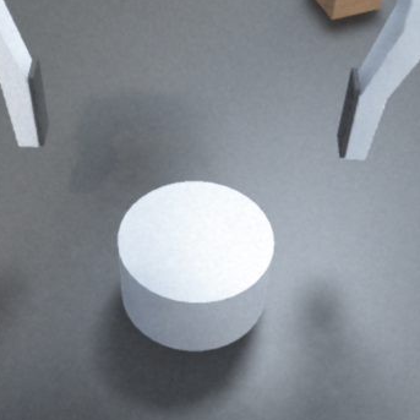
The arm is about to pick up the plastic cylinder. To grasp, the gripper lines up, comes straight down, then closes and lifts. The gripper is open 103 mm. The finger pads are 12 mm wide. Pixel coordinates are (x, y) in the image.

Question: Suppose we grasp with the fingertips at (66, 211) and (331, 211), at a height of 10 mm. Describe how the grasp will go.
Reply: A finger catches its edge, and pushes it aside.
